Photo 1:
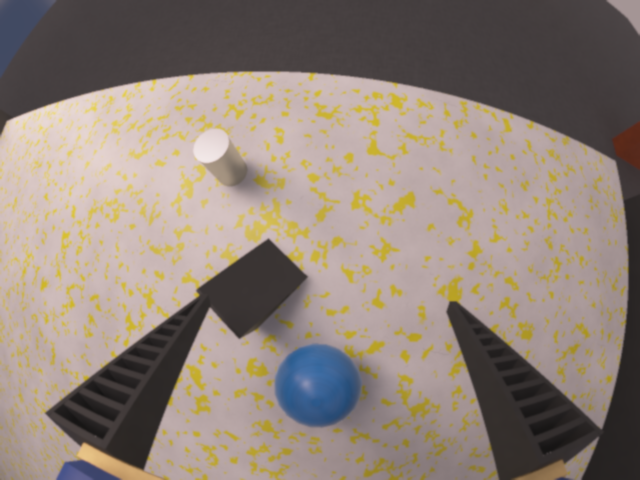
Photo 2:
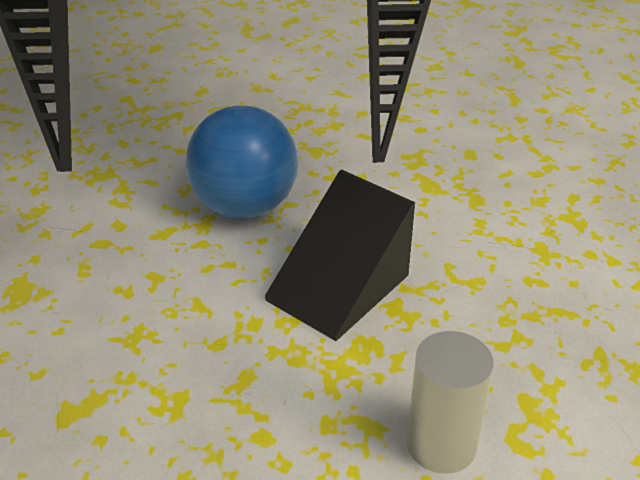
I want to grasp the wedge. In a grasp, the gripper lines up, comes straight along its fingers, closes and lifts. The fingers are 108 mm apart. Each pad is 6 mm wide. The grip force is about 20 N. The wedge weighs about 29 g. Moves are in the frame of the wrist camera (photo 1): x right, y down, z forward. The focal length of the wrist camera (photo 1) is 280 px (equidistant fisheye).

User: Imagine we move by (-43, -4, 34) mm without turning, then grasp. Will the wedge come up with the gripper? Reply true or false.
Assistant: false

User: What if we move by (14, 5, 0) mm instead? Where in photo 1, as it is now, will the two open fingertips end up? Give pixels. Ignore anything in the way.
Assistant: (239, 312) and (473, 315)

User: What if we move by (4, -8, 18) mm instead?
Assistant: (228, 277) and (440, 283)

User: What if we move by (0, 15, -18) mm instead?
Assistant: (196, 344) and (461, 352)

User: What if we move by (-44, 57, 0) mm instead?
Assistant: (149, 392) and (347, 421)

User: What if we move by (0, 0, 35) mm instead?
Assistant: (232, 287) and (421, 292)

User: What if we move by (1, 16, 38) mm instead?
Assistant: (237, 313) and (419, 318)

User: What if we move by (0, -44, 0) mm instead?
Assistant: (208, 202) and (449, 208)

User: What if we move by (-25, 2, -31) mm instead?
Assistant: (126, 314) and (419, 336)
